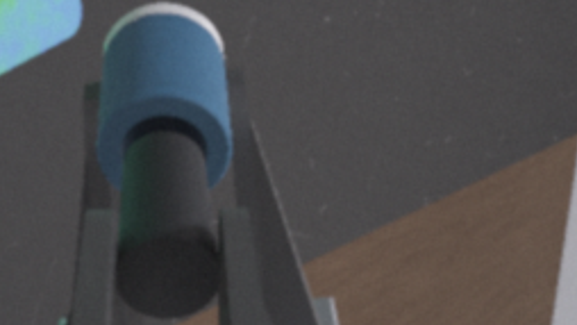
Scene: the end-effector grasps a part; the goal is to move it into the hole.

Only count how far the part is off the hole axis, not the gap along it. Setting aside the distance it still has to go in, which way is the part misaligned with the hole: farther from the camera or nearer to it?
Nearer
